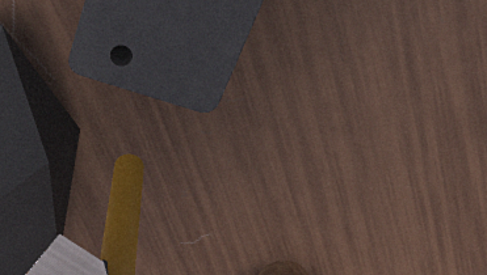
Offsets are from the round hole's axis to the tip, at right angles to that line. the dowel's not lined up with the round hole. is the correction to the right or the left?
to the left

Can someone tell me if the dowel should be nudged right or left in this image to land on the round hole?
It should be nudged left.

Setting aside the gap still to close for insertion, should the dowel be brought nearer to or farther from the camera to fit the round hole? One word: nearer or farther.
farther

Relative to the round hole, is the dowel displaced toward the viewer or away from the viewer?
Toward the viewer
